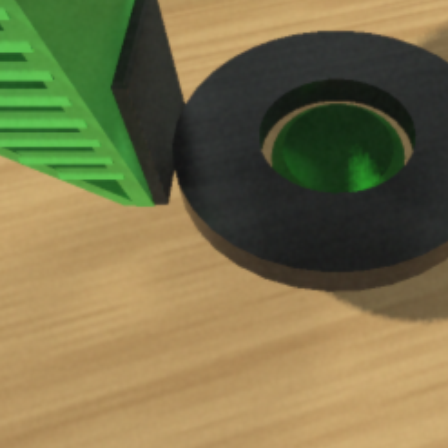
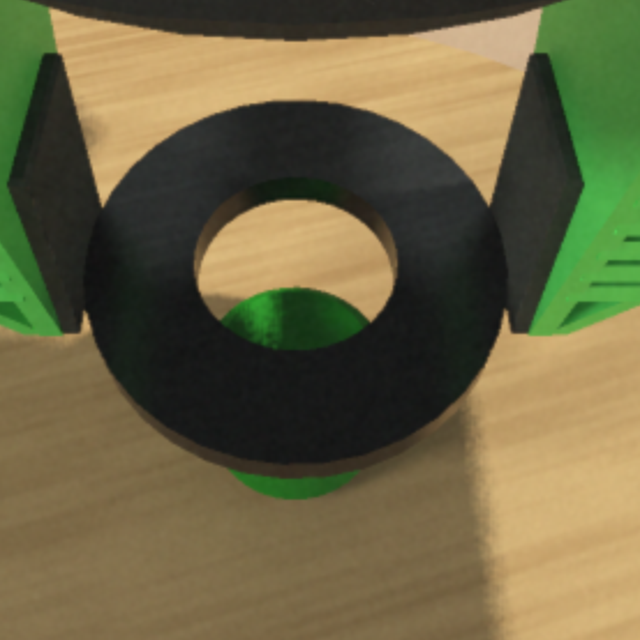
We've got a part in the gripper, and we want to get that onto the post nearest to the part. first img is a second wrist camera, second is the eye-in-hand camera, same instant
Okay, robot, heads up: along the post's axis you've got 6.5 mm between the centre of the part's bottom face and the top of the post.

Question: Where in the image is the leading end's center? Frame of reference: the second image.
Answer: [295, 279]
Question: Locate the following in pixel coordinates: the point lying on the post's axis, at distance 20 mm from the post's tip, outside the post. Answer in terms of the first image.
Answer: [338, 60]
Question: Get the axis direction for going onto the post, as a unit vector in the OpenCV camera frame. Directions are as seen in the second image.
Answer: [0.00, 0.63, 0.78]
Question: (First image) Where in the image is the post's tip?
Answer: [338, 146]
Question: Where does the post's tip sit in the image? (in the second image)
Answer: [294, 353]
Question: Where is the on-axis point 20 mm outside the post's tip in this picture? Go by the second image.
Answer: [294, 250]
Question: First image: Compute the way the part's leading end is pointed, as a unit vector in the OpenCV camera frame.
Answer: [0.00, 0.70, 0.71]
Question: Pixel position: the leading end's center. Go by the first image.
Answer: [337, 153]
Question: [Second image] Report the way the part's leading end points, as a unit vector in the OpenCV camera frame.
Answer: [0.00, 0.55, 0.83]
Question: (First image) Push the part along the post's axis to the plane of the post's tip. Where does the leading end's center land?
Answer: [337, 178]
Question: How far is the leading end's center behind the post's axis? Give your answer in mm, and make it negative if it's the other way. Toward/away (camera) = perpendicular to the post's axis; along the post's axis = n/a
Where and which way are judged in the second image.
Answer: +6
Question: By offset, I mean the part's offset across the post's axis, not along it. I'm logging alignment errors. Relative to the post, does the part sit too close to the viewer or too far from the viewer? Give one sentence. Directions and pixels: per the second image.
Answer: It sits too far from the viewer.
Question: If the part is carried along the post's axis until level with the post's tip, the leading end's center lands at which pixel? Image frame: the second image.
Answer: [295, 310]
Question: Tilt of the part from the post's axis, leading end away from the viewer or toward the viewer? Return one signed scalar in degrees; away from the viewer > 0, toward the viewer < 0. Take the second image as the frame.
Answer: +6
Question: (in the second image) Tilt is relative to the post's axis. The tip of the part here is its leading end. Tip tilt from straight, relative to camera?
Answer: 6° away from the camera.
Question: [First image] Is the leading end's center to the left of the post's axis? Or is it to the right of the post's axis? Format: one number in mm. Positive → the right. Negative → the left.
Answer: 0
